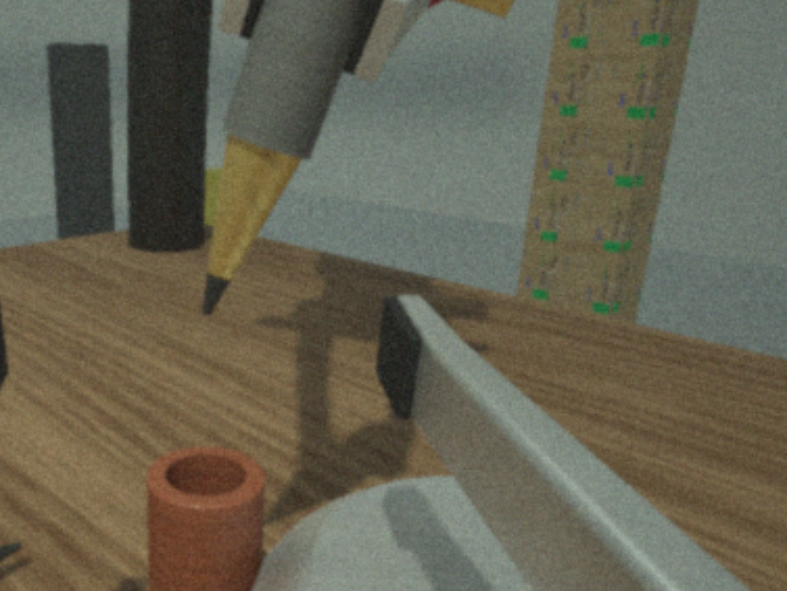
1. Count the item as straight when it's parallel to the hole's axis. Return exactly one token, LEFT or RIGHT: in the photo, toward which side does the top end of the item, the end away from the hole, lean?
RIGHT
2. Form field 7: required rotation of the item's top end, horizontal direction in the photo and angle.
Left, 18°
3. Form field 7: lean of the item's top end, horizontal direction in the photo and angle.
Right, 18°
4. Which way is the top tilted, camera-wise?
Toward the camera.
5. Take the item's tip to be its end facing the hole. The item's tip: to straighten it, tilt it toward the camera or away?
Toward, by 2°.
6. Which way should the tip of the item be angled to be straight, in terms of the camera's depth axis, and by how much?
Toward the camera, 2°
